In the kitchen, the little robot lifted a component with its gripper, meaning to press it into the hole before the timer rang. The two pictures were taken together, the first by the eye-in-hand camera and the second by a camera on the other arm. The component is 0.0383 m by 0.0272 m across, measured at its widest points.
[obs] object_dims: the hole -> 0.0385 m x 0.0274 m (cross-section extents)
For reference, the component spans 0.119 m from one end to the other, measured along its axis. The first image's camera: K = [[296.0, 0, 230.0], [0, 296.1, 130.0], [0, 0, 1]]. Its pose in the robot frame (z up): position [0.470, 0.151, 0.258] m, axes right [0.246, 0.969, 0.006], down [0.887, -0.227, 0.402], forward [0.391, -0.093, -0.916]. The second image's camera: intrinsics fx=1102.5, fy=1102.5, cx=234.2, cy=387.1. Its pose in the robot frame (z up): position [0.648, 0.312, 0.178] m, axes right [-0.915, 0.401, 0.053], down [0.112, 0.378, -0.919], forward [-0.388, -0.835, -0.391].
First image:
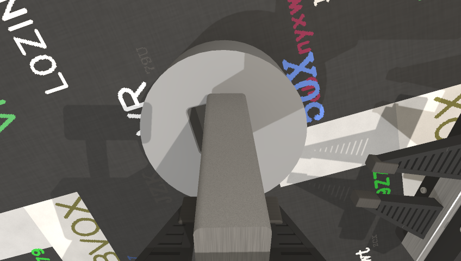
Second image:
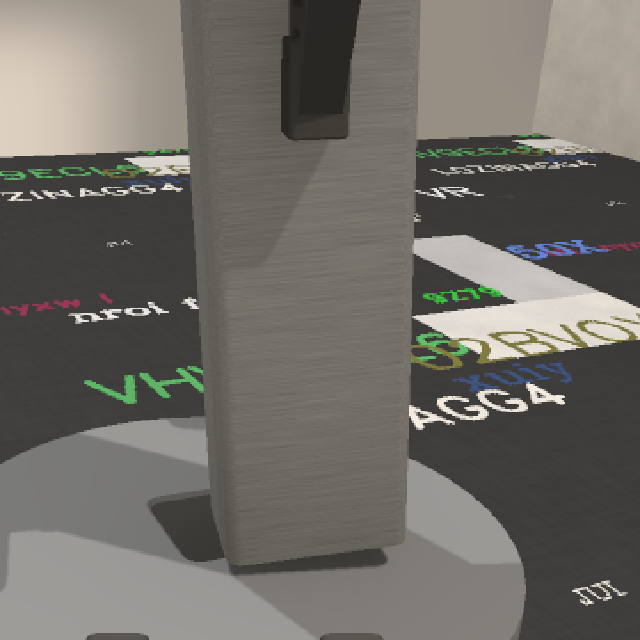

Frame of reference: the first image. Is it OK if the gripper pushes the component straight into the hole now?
No. Tilt the component's back end 6 deg nearer to the camera, pivoting on its tip. Roll it 14 deg anticlockwise, as seen from its back end. Move the component 10.5 mm to the left and 11.3 mm further from the camera. Then guide it straight in.
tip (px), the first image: (226, 118)
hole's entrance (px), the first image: (211, 128)
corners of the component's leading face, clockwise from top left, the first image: (206, 93), (246, 93), (244, 140), (208, 140)
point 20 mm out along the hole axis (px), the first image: (209, 140)
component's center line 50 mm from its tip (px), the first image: (228, 157)
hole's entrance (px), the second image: (247, 515)
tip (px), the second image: (305, 520)
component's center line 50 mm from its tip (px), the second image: (301, 304)
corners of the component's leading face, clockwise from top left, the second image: (208, 499), (373, 479), (409, 543), (227, 567)
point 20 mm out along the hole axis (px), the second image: (252, 436)
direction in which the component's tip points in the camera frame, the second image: [0.04, 0.90, 0.43]
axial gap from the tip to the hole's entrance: 5.0 mm
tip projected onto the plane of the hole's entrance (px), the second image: (303, 540)
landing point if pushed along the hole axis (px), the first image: (226, 115)
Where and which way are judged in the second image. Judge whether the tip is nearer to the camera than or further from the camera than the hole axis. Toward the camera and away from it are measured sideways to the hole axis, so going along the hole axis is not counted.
nearer
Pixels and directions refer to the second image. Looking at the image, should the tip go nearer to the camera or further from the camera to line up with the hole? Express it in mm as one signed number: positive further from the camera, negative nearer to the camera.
8.8
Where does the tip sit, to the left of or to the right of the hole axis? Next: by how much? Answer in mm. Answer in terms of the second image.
right, 12.8 mm
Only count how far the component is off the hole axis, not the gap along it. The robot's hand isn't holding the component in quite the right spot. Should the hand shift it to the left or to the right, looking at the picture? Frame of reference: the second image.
It should shift it to the left.
